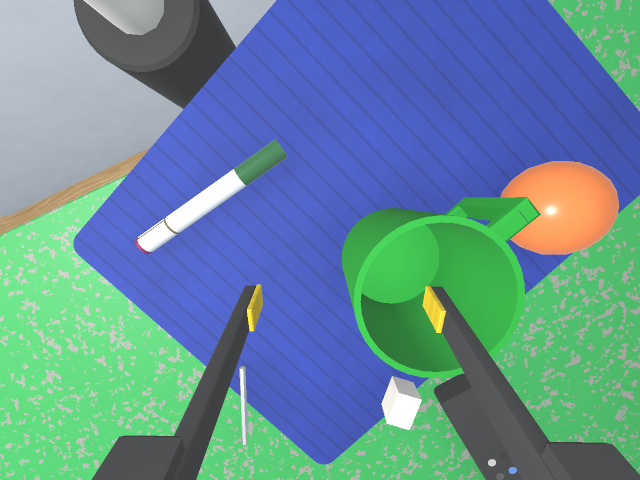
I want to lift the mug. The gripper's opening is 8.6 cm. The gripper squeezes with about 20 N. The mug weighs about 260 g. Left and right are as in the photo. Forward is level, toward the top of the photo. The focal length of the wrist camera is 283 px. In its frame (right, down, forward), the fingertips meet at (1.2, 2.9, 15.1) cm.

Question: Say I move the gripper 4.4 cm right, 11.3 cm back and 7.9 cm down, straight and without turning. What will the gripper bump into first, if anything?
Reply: The mug

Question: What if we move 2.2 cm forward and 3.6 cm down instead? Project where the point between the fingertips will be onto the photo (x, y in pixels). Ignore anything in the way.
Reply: (339, 242)

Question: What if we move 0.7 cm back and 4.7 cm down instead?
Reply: (338, 281)

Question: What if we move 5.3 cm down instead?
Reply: (338, 269)

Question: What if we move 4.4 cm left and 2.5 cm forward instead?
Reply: (258, 249)
